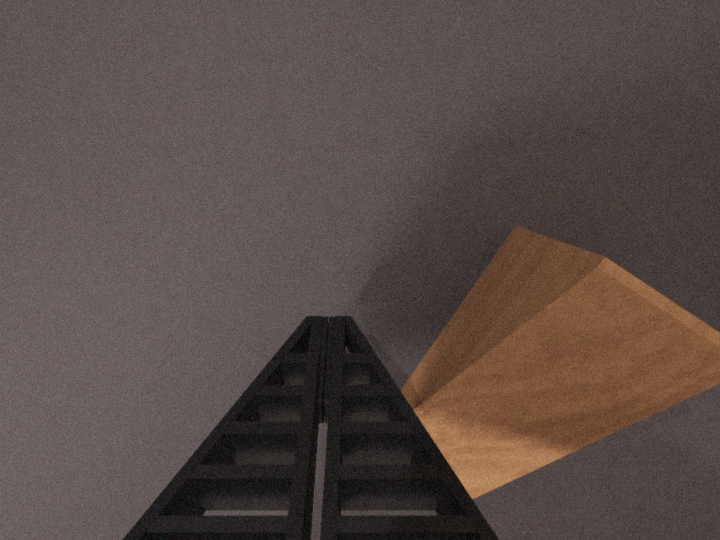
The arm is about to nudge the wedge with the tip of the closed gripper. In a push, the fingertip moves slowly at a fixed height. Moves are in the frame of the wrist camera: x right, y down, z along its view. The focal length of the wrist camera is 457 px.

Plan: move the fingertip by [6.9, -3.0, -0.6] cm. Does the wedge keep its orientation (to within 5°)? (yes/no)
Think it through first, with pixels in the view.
The push goes from [329, 327] to [631, 201].
In the view, it goes mostly right.
The center of mass is at [529, 361]. Projected to the push's height, it's at [523, 354].
The push's line passes above the center of mass.
Pushing right, above the center of mass, turns it clockwise.
Answer: no

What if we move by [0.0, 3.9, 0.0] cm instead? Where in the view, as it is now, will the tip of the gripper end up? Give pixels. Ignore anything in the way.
[329, 489]
